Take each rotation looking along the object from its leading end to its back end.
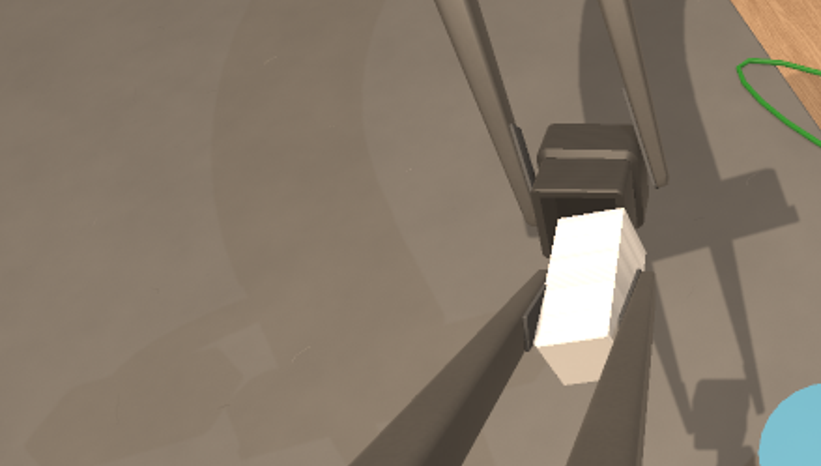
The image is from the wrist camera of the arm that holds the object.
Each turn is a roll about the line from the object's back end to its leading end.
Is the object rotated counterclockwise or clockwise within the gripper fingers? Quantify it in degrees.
13° clockwise

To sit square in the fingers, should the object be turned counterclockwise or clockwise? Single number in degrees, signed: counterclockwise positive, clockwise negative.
13
